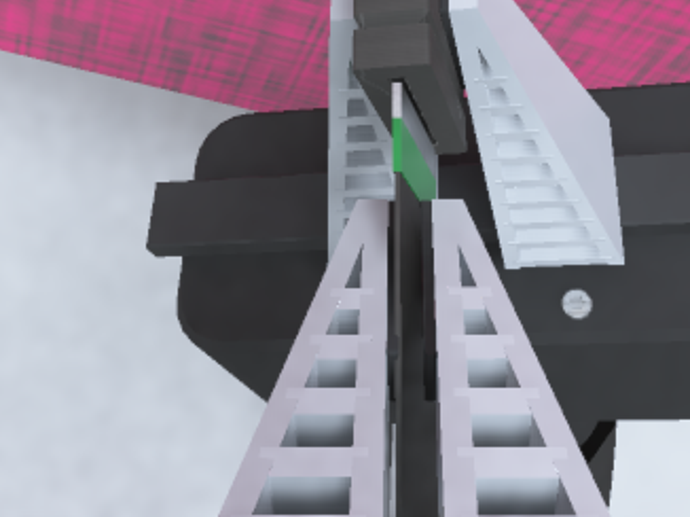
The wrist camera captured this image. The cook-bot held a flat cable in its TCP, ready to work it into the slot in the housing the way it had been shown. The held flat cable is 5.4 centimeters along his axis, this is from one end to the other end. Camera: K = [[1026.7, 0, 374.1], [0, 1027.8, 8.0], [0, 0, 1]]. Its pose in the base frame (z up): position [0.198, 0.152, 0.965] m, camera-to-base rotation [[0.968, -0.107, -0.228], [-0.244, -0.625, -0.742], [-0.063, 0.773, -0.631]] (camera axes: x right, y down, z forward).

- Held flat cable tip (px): (415,119)
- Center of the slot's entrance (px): (415,115)
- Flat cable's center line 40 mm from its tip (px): (420,489)
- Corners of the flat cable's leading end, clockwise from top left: (392,83), (401,82), (435,150), (427,150)
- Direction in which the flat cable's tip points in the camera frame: [0.01, -0.90, 0.44]
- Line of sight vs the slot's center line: 70.0°
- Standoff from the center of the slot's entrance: 3 mm
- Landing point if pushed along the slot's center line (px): (415,98)
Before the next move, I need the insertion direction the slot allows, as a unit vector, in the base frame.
[0.00, 0.24, -0.97]
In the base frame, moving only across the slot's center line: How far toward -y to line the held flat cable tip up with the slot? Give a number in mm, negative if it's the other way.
6
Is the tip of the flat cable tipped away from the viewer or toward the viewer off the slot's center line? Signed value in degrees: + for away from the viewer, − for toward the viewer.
0.0
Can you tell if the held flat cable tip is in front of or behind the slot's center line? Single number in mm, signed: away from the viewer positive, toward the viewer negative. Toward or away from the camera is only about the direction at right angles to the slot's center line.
-6
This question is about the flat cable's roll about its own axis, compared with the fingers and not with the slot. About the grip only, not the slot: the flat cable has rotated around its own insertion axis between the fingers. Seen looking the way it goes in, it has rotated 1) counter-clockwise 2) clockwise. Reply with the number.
1
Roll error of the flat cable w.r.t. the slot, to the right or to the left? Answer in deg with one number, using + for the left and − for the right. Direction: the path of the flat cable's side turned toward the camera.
0.0
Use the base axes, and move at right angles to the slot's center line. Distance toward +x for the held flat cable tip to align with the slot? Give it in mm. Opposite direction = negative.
-1
